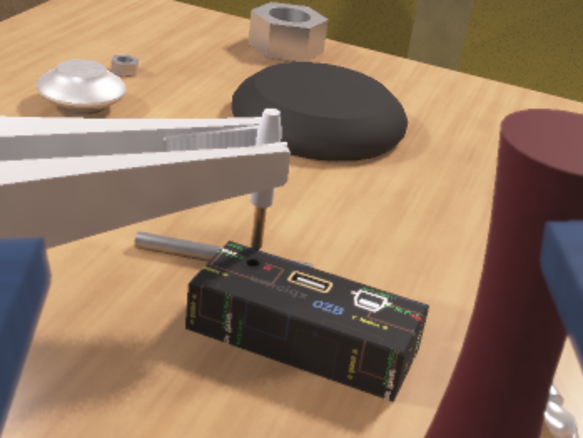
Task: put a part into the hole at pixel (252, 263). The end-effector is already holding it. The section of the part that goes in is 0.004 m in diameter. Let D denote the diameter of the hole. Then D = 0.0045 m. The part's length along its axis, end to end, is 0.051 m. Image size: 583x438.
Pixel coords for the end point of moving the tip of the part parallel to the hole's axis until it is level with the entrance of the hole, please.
x=256, y=247
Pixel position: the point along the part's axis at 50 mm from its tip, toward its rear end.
x=271, y=113
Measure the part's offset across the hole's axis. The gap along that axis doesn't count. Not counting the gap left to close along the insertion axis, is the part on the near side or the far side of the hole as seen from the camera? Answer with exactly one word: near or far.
far
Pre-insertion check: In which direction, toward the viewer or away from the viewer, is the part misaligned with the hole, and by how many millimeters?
Away from the viewer, 9.6 mm
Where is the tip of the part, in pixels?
x=256, y=247
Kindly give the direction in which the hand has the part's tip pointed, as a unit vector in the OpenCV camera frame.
[-0.14, 0.84, 0.53]
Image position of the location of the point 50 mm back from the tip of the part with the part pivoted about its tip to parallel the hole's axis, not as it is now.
x=271, y=113
